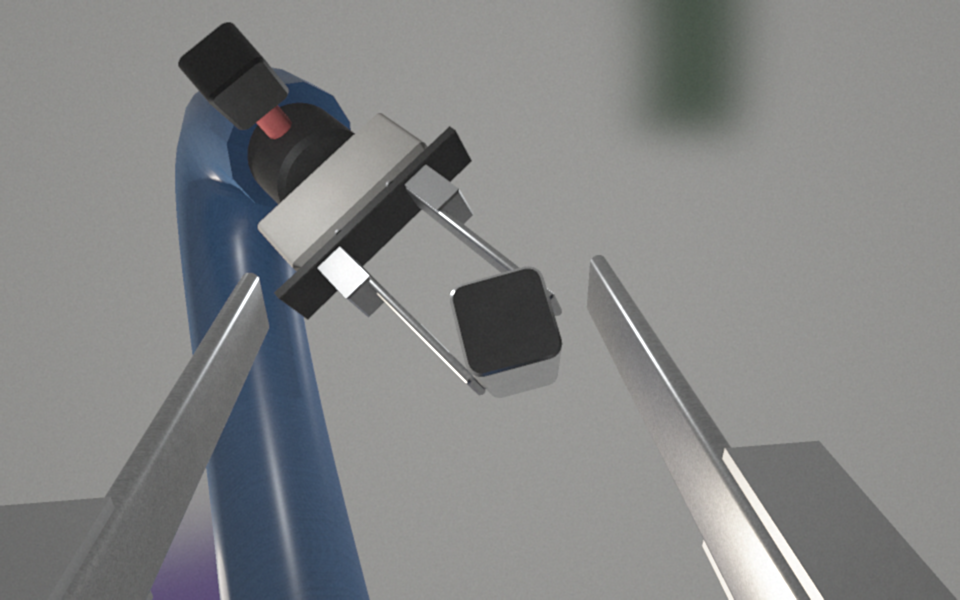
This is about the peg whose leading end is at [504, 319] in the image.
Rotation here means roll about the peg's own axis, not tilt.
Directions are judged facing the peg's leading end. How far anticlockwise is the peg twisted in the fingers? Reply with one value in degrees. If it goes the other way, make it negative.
-31
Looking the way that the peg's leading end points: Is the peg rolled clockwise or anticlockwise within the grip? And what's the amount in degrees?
Anticlockwise, 31 degrees
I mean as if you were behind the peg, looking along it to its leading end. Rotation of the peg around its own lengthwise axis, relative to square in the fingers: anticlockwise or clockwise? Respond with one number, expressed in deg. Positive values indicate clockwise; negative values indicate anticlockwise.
-31
